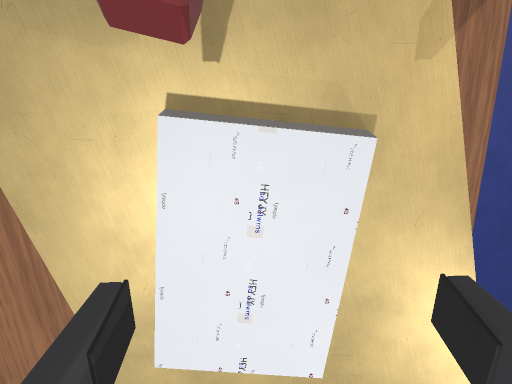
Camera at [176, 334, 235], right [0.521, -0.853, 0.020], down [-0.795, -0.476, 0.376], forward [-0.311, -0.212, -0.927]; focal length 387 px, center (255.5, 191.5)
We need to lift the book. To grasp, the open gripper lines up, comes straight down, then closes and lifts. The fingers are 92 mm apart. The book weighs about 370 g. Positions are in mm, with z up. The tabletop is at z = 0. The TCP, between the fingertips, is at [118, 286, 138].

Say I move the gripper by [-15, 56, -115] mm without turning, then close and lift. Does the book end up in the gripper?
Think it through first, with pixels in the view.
Open fingertips: [86, 148] and [250, 146]
Their height above the table: 23 mm
Way in: clear.
Between the pads: nothing. They close 3 mm short of it.
Answer: No

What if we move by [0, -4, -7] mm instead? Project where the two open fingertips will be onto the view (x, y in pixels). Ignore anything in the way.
[149, 295] and [434, 289]

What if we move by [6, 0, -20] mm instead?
[155, 254] and [421, 249]

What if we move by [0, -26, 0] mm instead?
[208, 338] and [496, 332]

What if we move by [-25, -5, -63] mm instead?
[156, 260] and [349, 257]

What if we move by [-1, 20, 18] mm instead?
[36, 318] and [403, 310]

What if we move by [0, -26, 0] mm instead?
[206, 337] and [495, 331]

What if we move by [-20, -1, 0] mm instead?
[107, 350] and [394, 343]

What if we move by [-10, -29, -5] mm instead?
[205, 350] and [475, 344]
